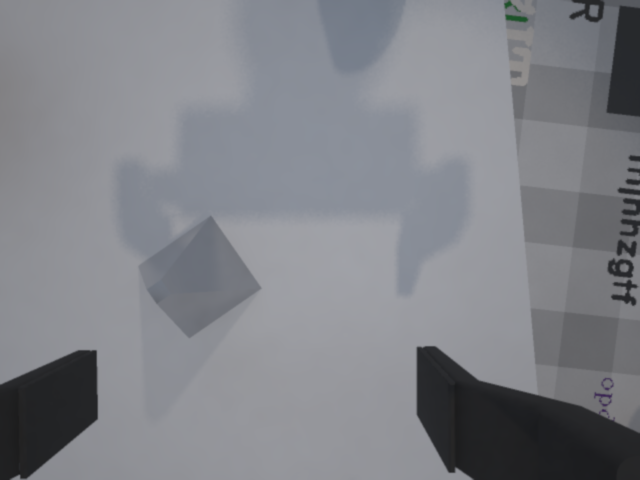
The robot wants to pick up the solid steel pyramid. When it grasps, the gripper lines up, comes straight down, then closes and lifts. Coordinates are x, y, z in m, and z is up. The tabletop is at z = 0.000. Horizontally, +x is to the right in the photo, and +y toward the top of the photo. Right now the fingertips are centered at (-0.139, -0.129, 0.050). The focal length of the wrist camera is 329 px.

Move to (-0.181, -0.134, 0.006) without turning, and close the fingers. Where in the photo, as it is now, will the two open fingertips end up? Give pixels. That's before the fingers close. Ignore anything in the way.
(70, 352) and (298, 349)

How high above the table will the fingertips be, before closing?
0.006 m

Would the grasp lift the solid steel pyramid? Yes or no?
No

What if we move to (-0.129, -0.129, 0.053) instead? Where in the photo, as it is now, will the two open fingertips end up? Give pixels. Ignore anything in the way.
(123, 387) and (448, 384)

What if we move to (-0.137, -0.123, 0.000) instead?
(171, 323) and (389, 321)
